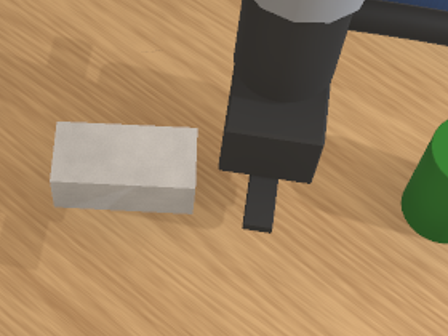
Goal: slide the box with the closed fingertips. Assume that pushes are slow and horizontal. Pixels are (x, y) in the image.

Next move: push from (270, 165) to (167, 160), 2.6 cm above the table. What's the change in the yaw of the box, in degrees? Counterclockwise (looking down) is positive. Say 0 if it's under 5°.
0
